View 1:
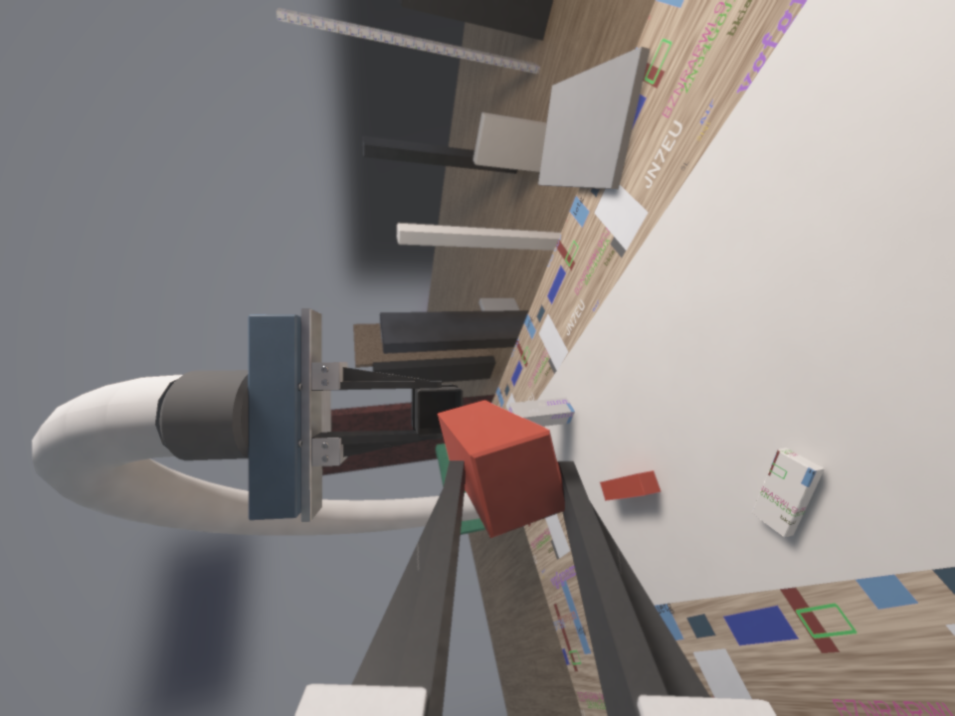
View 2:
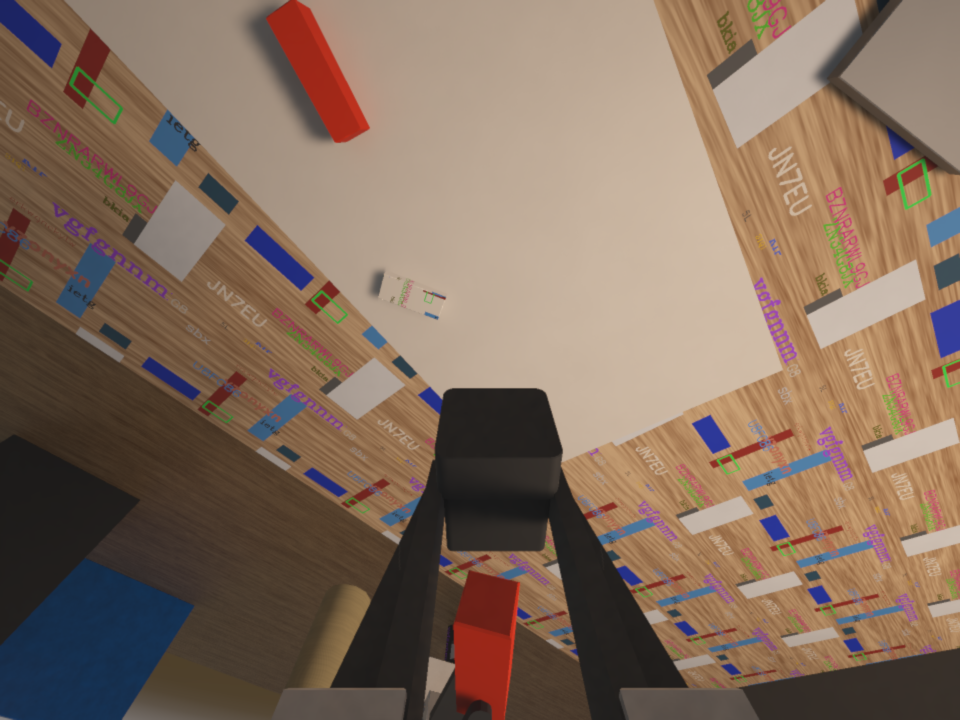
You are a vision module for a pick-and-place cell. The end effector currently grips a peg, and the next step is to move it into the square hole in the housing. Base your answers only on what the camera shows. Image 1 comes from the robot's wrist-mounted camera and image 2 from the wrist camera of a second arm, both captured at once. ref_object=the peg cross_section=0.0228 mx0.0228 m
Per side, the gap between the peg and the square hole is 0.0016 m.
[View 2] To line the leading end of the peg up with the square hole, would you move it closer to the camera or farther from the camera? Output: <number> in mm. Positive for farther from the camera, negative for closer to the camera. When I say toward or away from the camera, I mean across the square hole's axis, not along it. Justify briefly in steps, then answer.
Leading end at (488, 601), square hole at (494, 511)
Gap along the axis ≈ 58.6 mm
Pushed straight in, it lands at (490, 499)
Its miss has a component of 11.9 px farther from the camera
Scale that way ≈ 2.47 px/mm
Offset = 11.9 / 2.47 = 4.8 mm
Final answer: -4.8
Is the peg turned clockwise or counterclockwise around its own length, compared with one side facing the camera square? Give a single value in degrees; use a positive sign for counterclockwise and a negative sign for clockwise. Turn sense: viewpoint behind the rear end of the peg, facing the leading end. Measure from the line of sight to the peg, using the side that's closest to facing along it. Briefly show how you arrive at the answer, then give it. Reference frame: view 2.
Across its leading end, its midline runs from (463, 594) to (514, 607)
Square to the camera, that would run from (462, 599) to (514, 602)
So it's rolled about 10° counterclockwise
Final answer: 10
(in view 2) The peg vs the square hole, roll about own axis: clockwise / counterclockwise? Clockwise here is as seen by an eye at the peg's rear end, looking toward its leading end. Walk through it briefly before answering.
Across its leading end, its midline runs from (463, 594) to (514, 607)
Matched to the square hole, that would run from (462, 600) to (514, 601)
So it's rolled about 14° counterclockwise
Final answer: Counterclockwise
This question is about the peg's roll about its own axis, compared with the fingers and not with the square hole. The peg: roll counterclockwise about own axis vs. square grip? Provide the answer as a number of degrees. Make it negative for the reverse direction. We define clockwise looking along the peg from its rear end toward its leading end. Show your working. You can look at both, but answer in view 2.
Across its leading end, its midline runs from (463, 594) to (514, 607)
Square in the fingers, that would run from (462, 600) to (514, 601)
So it's rolled about 14° counterclockwise
Final answer: 14
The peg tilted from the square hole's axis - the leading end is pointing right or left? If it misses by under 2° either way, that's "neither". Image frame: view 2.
neither
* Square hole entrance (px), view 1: (440, 412)
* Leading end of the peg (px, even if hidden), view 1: (467, 430)
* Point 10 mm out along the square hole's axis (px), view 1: (442, 414)
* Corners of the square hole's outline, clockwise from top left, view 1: (419, 392), (461, 390), (461, 432), (419, 434)
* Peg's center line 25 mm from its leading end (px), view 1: (478, 441)
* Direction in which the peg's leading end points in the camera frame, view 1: [-0.22, 0.01, 0.98]
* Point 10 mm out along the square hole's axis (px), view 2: (493, 531)
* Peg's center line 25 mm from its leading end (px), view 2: (487, 634)
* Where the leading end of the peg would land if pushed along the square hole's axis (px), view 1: (448, 414)
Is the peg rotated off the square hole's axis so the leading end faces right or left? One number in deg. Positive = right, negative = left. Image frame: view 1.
1
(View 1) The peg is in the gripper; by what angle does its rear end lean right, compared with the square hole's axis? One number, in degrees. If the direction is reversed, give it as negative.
-1
